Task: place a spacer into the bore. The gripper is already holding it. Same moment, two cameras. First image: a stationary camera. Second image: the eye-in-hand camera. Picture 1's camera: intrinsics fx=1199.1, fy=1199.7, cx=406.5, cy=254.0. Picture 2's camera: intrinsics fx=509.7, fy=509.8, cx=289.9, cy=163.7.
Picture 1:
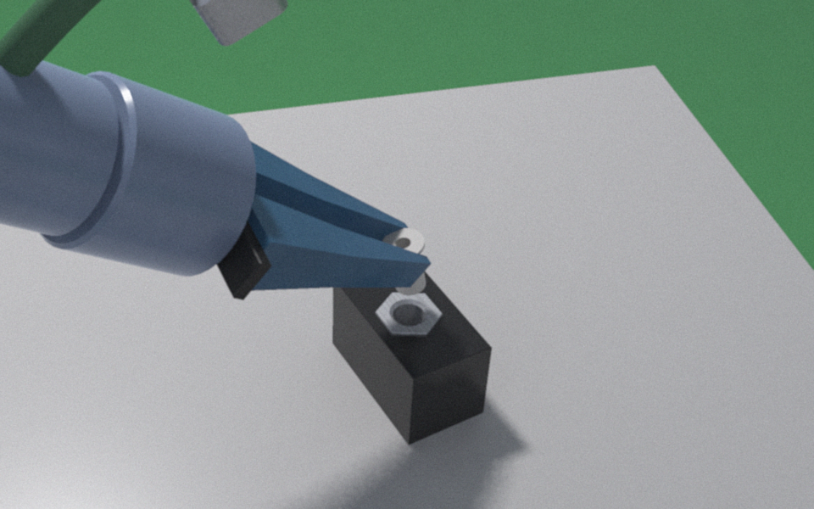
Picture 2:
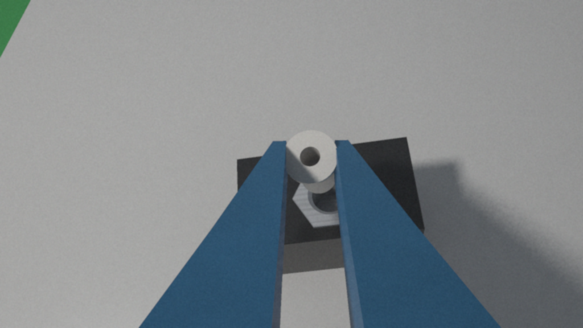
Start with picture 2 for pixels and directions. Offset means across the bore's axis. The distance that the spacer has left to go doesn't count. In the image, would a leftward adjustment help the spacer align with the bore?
No
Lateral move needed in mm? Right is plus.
2.7 mm
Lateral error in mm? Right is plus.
-2.7 mm
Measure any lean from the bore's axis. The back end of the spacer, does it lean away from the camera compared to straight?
No
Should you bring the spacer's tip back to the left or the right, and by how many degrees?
The left, 3°
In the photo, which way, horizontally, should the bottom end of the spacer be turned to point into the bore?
Left
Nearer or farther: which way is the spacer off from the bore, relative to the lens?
Farther
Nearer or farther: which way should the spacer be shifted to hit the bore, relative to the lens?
Nearer
